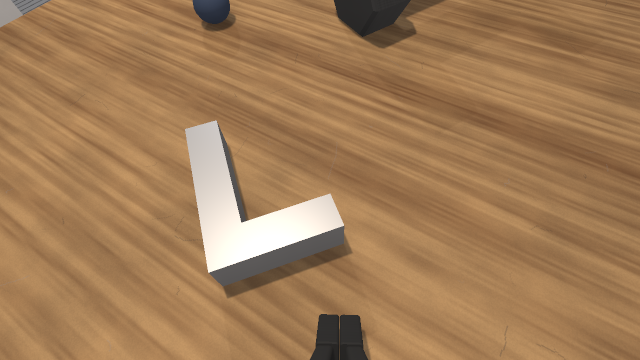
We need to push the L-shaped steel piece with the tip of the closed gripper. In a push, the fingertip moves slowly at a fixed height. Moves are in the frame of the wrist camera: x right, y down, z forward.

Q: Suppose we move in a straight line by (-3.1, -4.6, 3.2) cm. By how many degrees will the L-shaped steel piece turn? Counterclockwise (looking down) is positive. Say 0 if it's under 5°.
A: 8

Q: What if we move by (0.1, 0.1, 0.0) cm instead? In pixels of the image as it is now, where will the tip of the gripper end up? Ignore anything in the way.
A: (341, 330)

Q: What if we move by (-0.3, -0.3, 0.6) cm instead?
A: (333, 316)

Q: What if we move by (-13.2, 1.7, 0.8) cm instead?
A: (73, 354)
